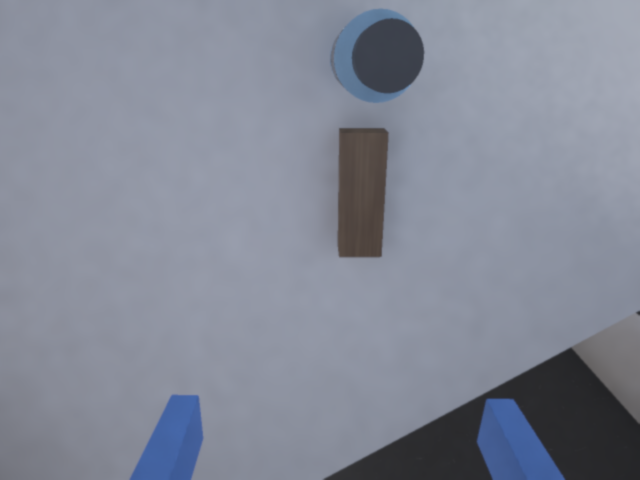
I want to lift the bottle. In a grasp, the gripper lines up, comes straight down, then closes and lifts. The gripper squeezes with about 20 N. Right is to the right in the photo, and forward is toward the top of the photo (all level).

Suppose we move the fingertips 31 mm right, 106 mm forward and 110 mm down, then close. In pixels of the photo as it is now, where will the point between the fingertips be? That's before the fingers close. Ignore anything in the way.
[403, 43]

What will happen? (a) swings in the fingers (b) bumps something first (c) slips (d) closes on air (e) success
e

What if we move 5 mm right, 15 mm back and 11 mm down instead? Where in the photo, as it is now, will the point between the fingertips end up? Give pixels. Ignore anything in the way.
[355, 427]

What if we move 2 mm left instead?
[334, 419]
